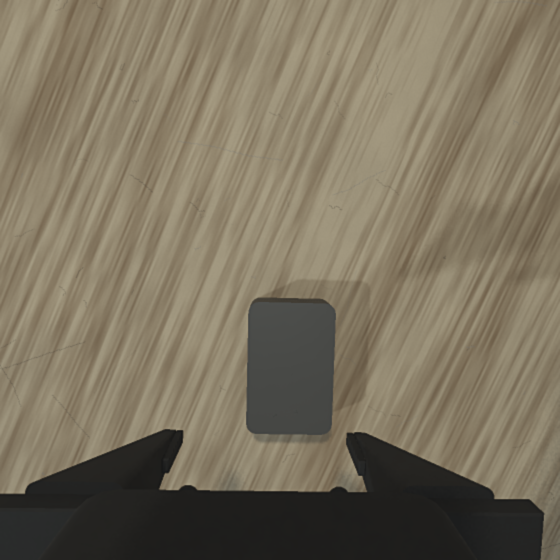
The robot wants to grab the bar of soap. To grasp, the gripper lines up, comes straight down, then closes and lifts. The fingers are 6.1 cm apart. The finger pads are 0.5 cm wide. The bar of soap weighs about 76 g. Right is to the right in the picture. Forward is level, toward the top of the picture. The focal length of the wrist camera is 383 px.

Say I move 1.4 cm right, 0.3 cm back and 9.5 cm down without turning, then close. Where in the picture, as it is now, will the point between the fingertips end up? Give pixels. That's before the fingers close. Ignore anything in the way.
(290, 368)

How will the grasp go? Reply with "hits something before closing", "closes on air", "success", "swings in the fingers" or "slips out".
success

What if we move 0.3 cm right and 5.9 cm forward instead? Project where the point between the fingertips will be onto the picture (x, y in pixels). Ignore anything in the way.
(273, 279)

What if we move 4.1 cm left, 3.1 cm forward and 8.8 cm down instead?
(197, 316)

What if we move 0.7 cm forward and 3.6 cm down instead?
(266, 385)

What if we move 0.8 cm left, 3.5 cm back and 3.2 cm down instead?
(250, 476)

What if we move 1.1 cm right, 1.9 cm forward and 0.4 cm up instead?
(296, 392)

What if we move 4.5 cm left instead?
(144, 438)
